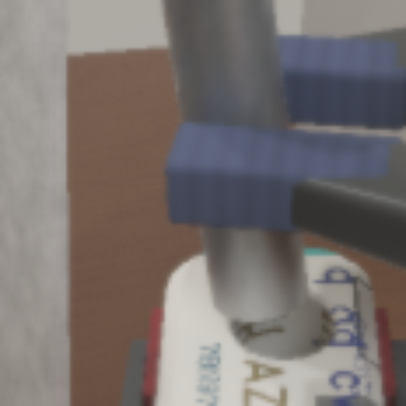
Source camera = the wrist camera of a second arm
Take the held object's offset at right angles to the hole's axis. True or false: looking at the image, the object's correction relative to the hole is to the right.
True
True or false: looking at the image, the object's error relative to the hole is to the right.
False
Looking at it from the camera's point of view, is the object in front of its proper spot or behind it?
behind
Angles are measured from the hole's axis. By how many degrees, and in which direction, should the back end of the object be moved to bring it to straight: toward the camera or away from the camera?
6°, toward the camera
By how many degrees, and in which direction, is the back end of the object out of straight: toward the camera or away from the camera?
6°, away from the camera
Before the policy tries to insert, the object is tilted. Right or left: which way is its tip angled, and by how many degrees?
Right, 7 degrees
